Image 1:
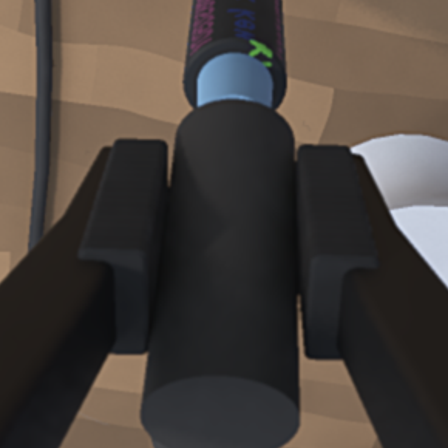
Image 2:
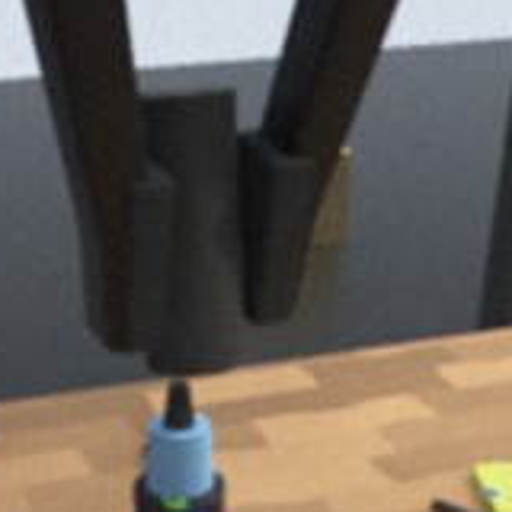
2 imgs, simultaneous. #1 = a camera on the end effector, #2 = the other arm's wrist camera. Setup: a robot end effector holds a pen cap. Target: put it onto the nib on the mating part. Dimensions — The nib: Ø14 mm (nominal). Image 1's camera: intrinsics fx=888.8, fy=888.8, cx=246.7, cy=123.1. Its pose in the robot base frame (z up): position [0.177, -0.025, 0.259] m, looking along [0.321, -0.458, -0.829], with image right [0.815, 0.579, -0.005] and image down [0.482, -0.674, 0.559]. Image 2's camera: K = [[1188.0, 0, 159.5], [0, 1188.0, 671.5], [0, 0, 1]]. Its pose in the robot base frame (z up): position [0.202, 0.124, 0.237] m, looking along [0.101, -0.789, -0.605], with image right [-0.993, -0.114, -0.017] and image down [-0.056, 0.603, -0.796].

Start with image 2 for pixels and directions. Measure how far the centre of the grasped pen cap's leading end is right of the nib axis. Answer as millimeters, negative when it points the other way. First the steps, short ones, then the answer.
Leading end at (195, 364), nib at (178, 383)
Gap along the axis ≈ 6.8 mm
Pushed straight on, it lands at (195, 397)
Its miss has a component of 16.4 px right
Scale that way ≈ 5.07 px/mm
Offset = 16.4 / 5.07 = 3.2 mm
Answer: 3.2
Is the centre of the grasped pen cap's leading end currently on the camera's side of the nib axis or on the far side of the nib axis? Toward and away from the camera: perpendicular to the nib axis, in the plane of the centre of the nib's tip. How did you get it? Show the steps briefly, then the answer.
Image 2: leading end at (195, 364), nib at (178, 383)
Image 1: leading end at (235, 142), nib at (232, 155)
Let g be the gap along the axis, d the offset away from image 2's camera, and s the offset to the right in image 2
s ≈ 3.2 mm
In image 2 it looks 3.5 mm out along the axis: 0.92 g + 0.4 d = 3.5
In image 1 it looks 0.3 mm across the axis (right is positive): -0.47 d - 0.88 s = 0.3
Solving: g = 6.7 mm, d = -6.6 mm
Answer: camera's side
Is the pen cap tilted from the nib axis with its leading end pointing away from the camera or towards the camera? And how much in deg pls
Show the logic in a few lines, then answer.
If it were straight, the pen cap would be seen about 67° from end-on
It's seen about 75° from end-on
Its back end leans 75 - 67 = 8° away from the camera, so its leading end points towards the camera
Answer: 8° towards
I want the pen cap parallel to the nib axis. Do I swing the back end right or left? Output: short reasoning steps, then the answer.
Leading end at (195, 364)
30 mm back along its center line: (186, 197)
If it were straight, that would be at (195, 201)
The difference has a component of 8.6 px left
At about 5.63 px/mm, that's 8.6 / 5.63 = 1.5 mm
Its back end leans asin(1.5 / 30) = 3° that way, so its leading end points right
Answer: right
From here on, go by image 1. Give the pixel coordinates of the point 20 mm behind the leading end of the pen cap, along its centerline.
(229, 241)
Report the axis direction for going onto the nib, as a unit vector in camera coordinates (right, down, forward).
[0.00, -0.56, 0.83]
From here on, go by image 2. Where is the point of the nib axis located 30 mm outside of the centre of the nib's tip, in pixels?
(177, 229)
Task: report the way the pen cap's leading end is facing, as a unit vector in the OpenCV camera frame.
[0.07, 0.87, 0.49]
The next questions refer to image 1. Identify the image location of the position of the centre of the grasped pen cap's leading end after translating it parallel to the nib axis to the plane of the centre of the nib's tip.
(235, 118)
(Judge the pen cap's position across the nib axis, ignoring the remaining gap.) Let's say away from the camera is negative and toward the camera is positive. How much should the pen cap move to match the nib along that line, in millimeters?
-7.5 mm
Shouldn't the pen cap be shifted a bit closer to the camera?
No
